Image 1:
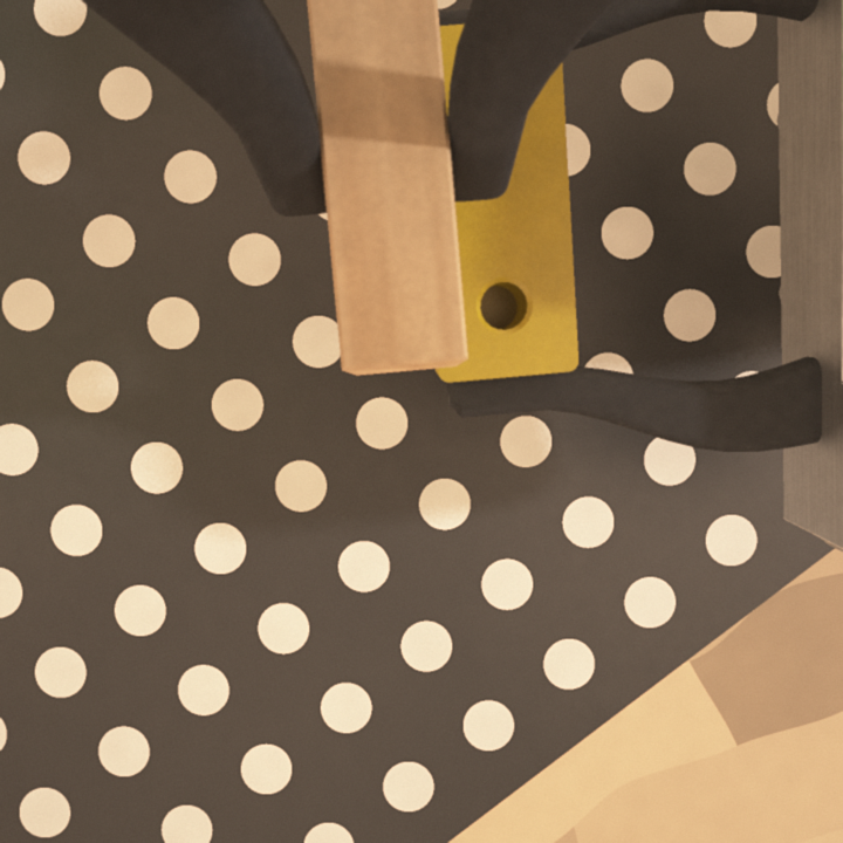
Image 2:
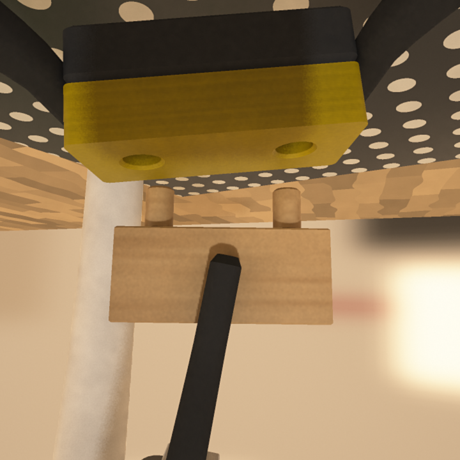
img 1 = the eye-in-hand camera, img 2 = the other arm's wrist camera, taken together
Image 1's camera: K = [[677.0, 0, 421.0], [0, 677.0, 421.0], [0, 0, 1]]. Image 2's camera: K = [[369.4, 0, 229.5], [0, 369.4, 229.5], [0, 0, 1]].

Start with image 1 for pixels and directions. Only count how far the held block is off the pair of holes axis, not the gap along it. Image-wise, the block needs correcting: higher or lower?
Higher
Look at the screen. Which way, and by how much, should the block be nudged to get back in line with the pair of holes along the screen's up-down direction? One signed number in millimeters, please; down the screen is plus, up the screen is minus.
-2 mm
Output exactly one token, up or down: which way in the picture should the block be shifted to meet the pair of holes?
up
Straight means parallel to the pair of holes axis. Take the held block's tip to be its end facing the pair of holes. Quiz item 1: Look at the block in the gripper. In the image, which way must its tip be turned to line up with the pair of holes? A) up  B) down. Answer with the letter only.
A
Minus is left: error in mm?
-16 mm
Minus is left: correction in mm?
16 mm
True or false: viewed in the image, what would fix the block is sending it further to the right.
True
